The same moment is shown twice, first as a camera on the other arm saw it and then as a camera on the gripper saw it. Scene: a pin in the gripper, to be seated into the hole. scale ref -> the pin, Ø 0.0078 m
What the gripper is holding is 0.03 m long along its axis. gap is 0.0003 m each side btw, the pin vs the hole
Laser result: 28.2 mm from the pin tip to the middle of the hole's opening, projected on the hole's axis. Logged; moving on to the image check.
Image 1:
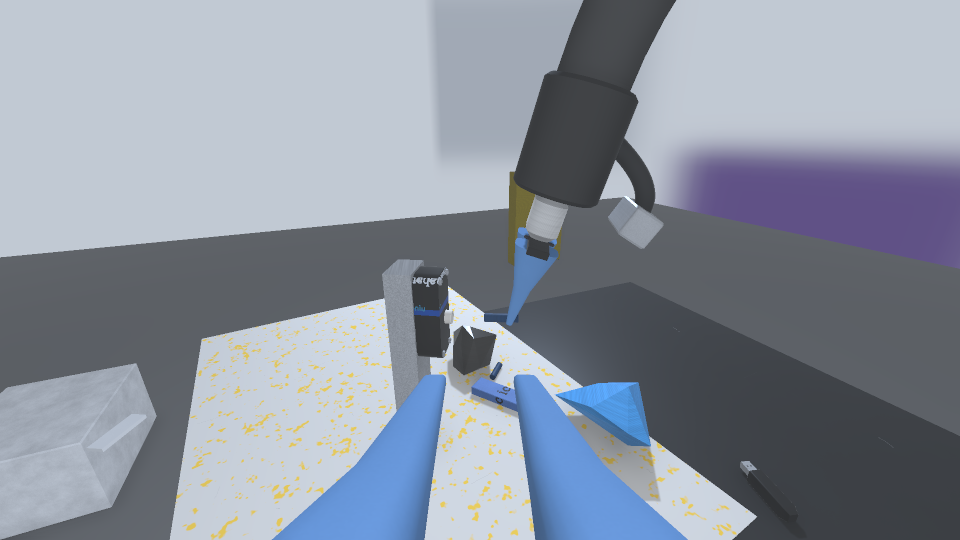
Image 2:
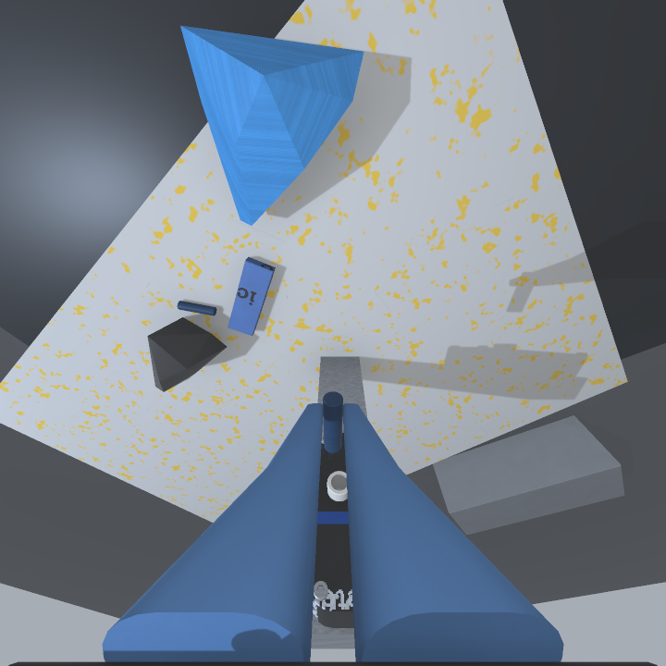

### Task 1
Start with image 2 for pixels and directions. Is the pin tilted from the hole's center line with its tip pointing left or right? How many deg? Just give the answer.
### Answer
0 deg
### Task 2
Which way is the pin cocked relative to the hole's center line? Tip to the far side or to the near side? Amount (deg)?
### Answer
2 deg to the far side
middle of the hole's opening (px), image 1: (452, 316)
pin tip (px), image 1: (484, 317)
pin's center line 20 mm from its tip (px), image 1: (506, 318)
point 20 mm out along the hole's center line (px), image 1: (474, 318)
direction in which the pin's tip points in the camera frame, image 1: [-0.99, -0.01, 0.16]
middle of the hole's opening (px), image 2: (339, 482)
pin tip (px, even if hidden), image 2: (332, 445)
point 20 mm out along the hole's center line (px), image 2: (339, 457)
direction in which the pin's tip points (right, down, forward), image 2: [0.00, 0.83, 0.56]
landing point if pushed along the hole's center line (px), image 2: (332, 481)
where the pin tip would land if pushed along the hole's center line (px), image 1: (453, 315)
